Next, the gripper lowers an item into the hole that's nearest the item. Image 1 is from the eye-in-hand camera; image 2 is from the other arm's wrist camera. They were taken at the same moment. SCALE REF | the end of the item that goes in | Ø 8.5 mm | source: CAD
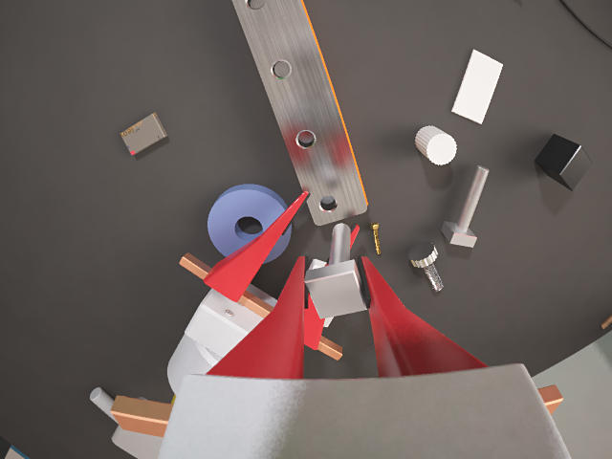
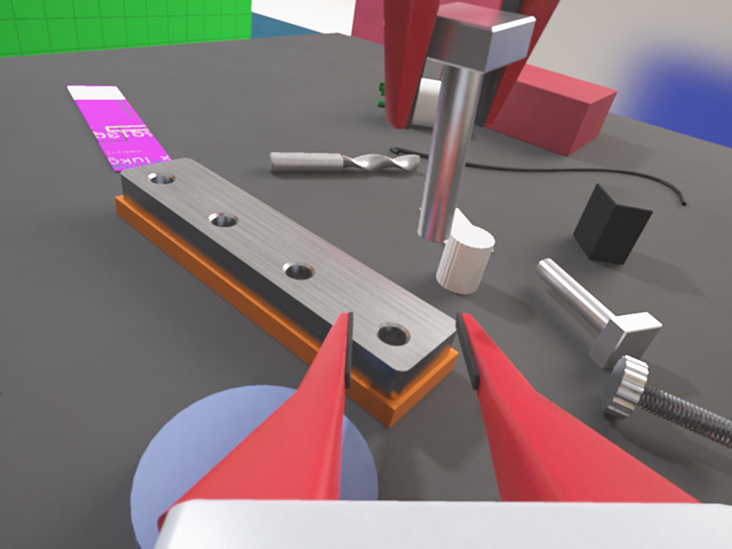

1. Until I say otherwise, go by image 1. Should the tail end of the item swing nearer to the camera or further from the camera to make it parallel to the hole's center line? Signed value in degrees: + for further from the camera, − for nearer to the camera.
1
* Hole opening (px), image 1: (328, 204)
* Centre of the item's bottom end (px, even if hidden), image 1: (341, 230)
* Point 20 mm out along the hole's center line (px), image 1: (330, 219)
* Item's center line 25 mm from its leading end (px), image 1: (339, 258)
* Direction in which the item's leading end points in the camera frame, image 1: [0.12, -0.45, 0.88]
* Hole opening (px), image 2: (392, 333)
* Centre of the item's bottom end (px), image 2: (433, 234)
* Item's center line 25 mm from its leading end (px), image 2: (450, 141)
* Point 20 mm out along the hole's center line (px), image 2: (408, 277)
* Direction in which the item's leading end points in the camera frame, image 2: [-0.07, 0.79, 0.61]
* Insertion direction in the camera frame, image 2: [-0.17, 0.81, 0.56]
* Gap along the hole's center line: 32 mm
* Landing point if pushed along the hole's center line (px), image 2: (406, 329)
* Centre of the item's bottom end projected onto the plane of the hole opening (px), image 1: (336, 204)
